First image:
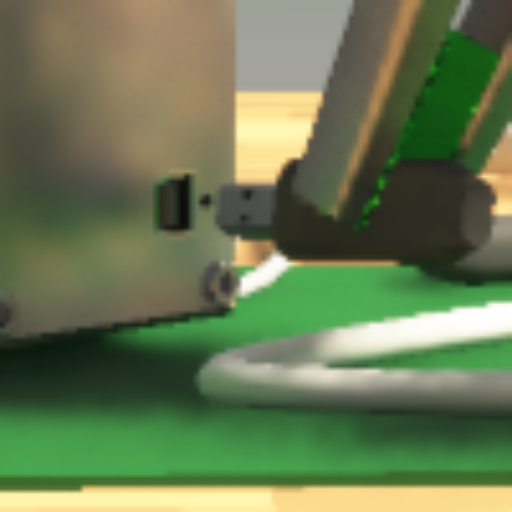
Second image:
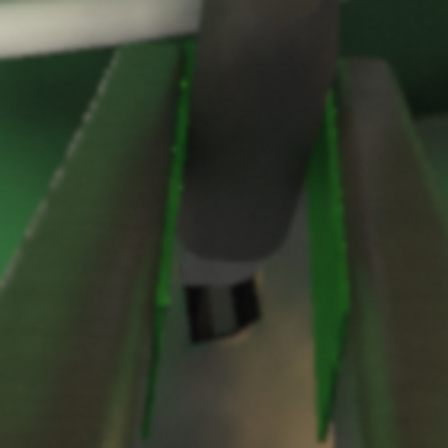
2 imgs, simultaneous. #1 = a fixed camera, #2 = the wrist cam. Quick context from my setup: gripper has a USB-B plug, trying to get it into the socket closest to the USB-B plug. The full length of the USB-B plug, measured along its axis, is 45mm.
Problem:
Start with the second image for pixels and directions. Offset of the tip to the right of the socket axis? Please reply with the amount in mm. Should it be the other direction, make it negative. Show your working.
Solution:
Tip at (222, 244), socket at (221, 297)
Gap along the axis ≈ 10.6 mm
Pushed straight in, it lands at (212, 298)
Its miss has a component of 9.0 px left
Scale that way ≈ 9.64 px/mm
Offset = 9.0 / 9.64 = 0.9 mm
Answer: -0.9

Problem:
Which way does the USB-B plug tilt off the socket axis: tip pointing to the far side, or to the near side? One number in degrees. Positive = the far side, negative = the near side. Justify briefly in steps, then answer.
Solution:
Tip at (222, 244)
30 mm back along its center line: (258, 75)
If it were straight, that would be at (259, 55)
The difference has a component of 19.7 px to the near side
At about 10.27 px/mm, that's 19.7 / 10.27 = 1.9 mm
Its tail end leans asin(1.9 / 30) = 4° that way, so its tip points to the far side
Answer: 4

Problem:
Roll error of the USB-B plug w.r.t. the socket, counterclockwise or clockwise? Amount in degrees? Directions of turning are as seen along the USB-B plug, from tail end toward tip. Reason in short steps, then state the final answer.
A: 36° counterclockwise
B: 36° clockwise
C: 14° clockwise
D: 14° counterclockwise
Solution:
Across its tip, its midline runs from (185, 242) to (259, 246)
Matched to the socket, that would run from (185, 251) to (259, 237)
So it's rolled about 14° clockwise
Answer: C

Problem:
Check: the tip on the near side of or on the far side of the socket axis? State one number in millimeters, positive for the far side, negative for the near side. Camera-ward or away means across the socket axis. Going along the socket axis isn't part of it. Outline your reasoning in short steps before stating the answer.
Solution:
The second image: tip at (222, 244), socket at (221, 297)
The first image: tip at (232, 209), socket at (174, 204)
Let g be the gap along the axis, d the offset away from the second image's camera, and s the offset to the right in the second image
s ≈ -0.9 mm
In the second image it looks 4.5 mm out along the axis: 0.45 g + 0.89 d + 0.01 s = 4.5
In the first image it looks 8.4 mm out along the axis: 0.73 g - 0.13 d - 0.67 s = 8.4
Solving: g = 10.6 mm, d = -0.3 mm
Answer: -0.3

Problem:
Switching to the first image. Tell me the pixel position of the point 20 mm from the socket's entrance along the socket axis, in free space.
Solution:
(277, 214)

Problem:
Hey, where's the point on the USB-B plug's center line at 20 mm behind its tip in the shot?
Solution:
(339, 211)

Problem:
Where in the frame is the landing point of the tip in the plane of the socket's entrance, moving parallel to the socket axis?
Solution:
(179, 204)
